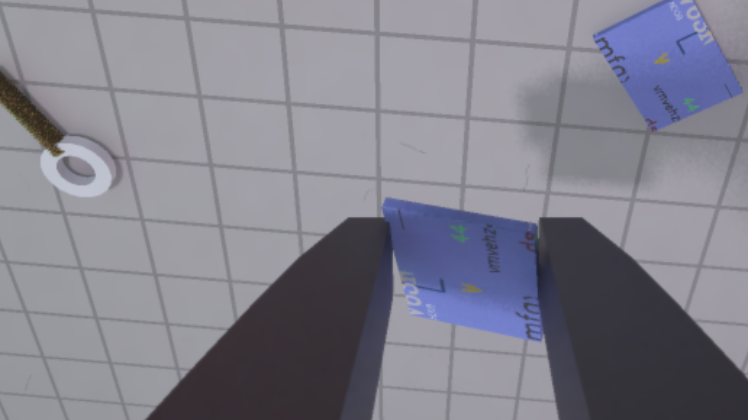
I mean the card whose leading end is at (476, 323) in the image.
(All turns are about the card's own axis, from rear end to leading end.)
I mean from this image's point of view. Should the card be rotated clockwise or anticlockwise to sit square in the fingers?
anticlockwise
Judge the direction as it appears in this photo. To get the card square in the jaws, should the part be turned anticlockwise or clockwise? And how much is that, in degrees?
anticlockwise, 16°
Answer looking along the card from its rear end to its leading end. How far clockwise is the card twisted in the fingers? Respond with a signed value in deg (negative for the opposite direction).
16
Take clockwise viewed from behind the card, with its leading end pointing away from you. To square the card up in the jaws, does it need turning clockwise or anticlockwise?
anticlockwise
